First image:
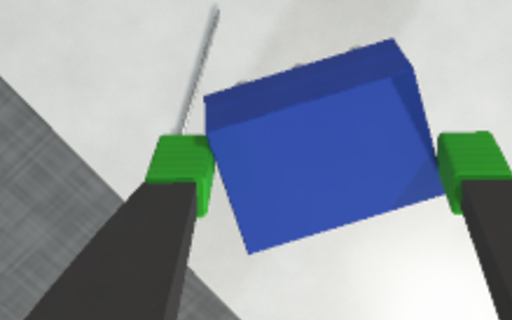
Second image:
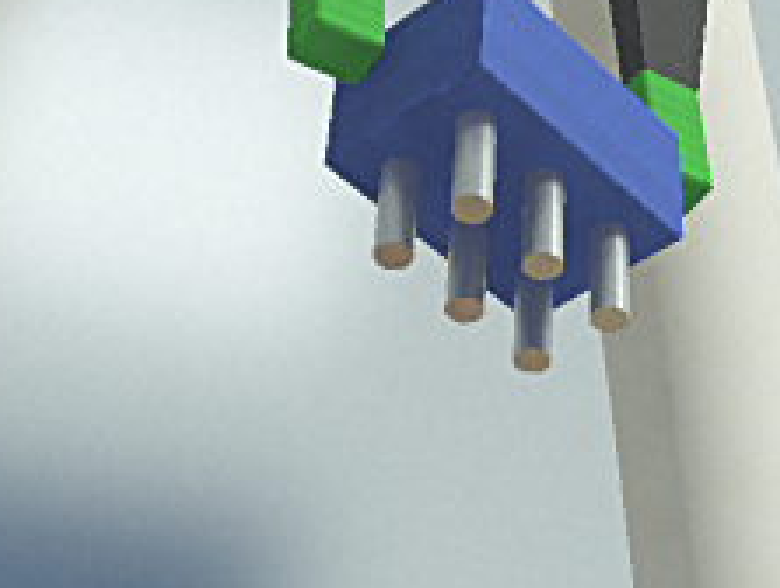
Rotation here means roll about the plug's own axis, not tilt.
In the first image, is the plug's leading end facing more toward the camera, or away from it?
away
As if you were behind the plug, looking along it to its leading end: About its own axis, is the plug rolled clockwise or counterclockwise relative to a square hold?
counterclockwise
